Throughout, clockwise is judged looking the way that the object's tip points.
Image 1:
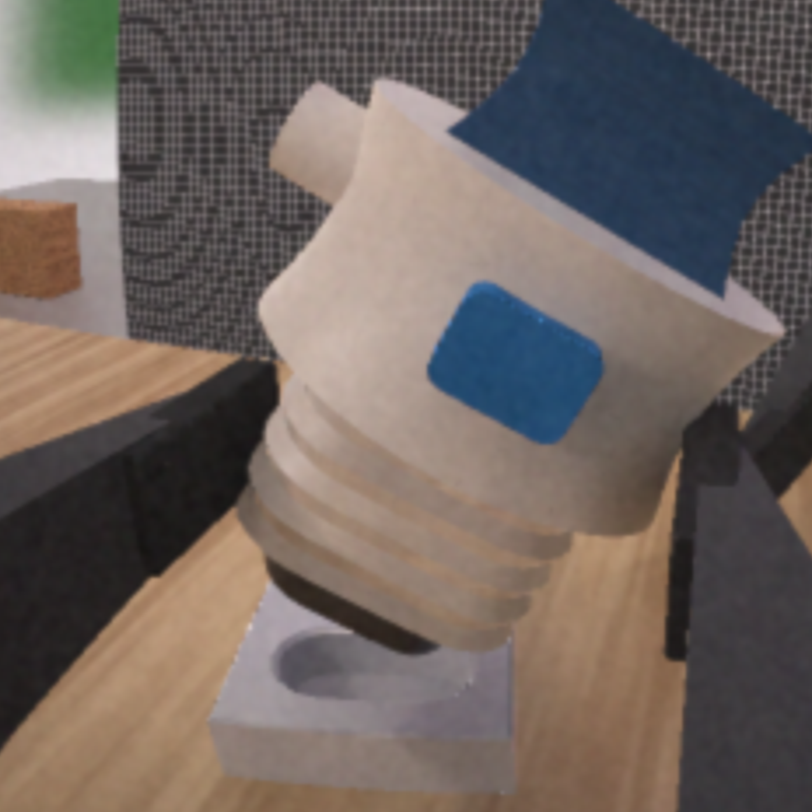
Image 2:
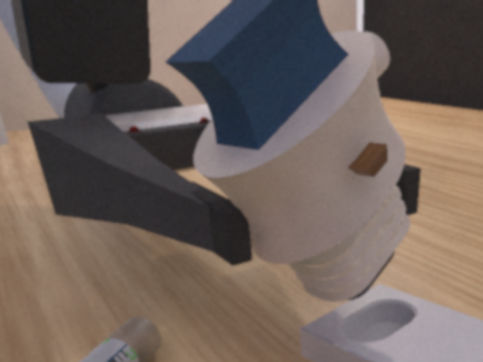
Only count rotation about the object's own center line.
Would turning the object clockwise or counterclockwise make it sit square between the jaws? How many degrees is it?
12° clockwise
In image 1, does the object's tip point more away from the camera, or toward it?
away
